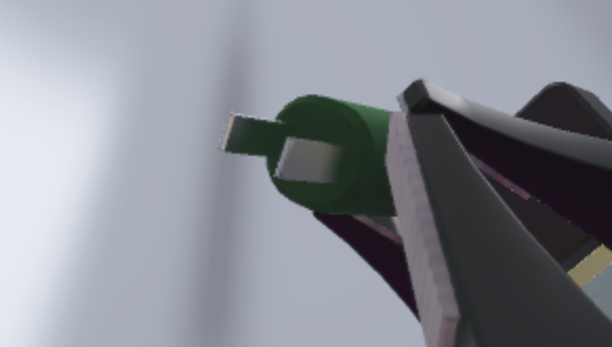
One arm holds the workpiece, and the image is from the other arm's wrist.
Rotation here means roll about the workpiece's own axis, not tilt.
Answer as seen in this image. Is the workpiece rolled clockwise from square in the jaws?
No
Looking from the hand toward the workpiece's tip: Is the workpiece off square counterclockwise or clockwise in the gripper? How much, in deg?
29° clockwise
